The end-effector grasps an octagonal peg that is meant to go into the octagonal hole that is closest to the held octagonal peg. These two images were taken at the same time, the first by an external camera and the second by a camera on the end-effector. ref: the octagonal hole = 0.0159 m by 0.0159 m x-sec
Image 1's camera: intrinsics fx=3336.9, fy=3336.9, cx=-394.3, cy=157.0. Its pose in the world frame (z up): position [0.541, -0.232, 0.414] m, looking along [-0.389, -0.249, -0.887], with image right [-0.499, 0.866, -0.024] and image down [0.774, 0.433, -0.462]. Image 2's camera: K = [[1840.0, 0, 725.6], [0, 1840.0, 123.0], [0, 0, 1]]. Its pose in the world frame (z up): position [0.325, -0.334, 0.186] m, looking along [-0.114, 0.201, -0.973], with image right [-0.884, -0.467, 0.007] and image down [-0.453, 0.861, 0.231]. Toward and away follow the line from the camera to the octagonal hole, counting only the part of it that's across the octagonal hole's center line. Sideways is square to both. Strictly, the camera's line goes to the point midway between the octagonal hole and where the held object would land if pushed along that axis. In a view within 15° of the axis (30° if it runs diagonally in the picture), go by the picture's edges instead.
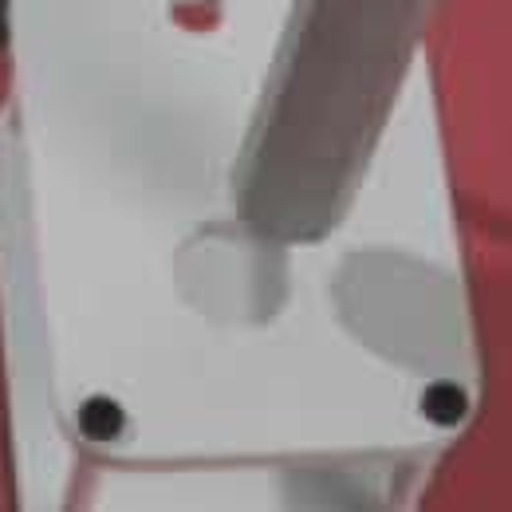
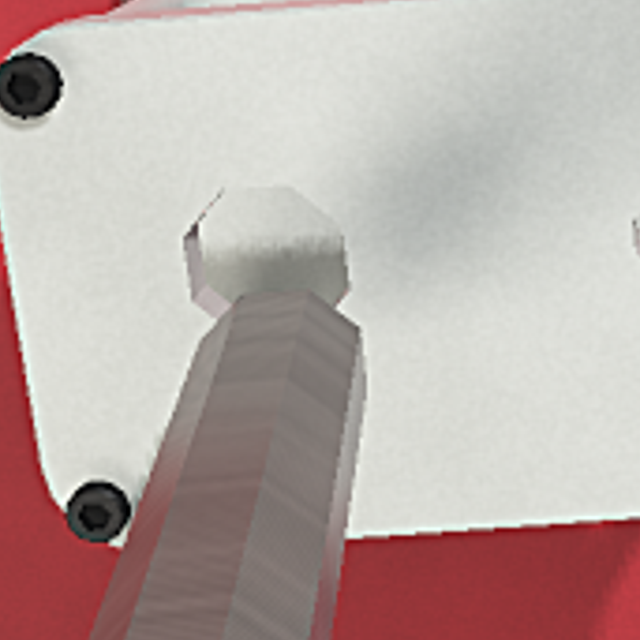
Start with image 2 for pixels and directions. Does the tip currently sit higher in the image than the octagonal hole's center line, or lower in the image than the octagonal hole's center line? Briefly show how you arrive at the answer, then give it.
Tip at (285, 360), octagonal hole at (266, 264)
Gap along the axis ≈ 12.9 mm
Pushed straight in, it lands at (314, 315)
Its miss has a component of 51.1 px toward the bottom of the picture
Scale that way ≈ 9.54 px/mm
Offset = 51.1 / 9.54 = 5.4 mm
Final answer: lower

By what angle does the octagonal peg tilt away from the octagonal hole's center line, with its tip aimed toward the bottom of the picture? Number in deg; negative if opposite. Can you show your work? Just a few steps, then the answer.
Tip at (285, 360)
30 mm back along its center line: (244, 519)
If it were straight, that would be at (197, 498)
The difference has a component of 22.2 px toward the bottom of the picture
At about 11.91 px/mm, that's 22.2 / 11.91 = 1.9 mm
Its back end leans asin(1.9 / 30) = 4° that way, so its tip points toward the top of the picture
Final answer: -4
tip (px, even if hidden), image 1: (287, 200)
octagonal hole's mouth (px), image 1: (233, 272)
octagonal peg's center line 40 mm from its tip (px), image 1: (357, 18)
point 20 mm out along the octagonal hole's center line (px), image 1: (255, 205)
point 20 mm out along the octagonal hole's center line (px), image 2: (213, 332)
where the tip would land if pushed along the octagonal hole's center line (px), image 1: (272, 243)
